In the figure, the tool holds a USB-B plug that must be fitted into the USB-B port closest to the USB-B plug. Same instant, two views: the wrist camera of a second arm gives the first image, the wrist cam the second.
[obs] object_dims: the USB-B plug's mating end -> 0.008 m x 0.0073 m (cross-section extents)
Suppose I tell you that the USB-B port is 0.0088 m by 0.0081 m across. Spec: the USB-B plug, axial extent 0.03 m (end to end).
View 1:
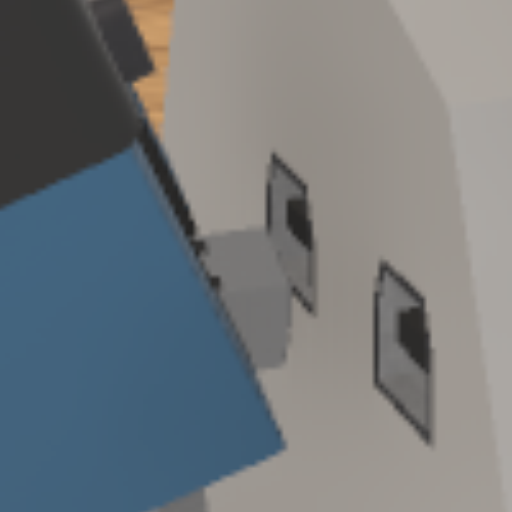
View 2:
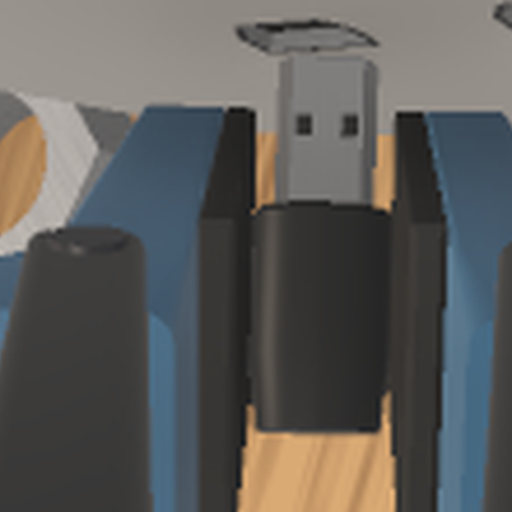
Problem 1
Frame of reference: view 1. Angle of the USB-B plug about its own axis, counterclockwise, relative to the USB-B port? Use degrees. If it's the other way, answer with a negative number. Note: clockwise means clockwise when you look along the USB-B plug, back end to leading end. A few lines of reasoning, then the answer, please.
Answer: Across its leading end, its midline runs from [258, 250] to [291, 330]
Matched to the USB-B port, that would run from [257, 269] to [292, 311]
So it's rolled about 24° clockwise
So: -24
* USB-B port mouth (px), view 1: [290, 229]
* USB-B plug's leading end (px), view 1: [274, 290]
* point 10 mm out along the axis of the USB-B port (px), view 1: [152, 251]
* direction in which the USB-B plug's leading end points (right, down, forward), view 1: [0.93, -0.19, 0.32]
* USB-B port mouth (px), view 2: [301, 36]
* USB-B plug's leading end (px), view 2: [328, 64]
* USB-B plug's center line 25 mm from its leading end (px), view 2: [319, 374]
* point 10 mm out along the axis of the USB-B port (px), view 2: [298, 160]
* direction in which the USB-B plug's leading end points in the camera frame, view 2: [0.03, -0.99, 0.13]
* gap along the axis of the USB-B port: 1.5 mm
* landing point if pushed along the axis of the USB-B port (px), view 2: [329, 46]
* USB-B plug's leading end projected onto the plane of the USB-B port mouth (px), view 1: [294, 286]
